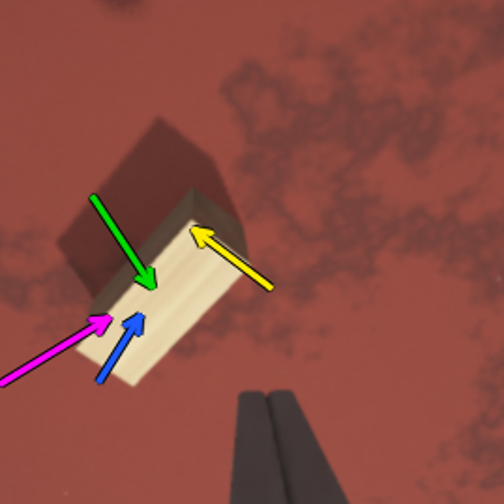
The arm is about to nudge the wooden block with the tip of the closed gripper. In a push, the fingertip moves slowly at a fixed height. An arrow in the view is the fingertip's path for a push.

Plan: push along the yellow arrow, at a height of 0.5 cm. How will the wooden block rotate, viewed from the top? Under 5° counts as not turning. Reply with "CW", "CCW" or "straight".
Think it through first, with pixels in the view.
The push goes from (270, 287) to (194, 230).
In the view, it goes mostly left.
The center of mass is at (163, 284). Projected to the push's height, it's at (165, 270).
The push's line passes above the center of mass.
Pushing left, above the center of mass, turns it counterclockwise.
Answer: CCW
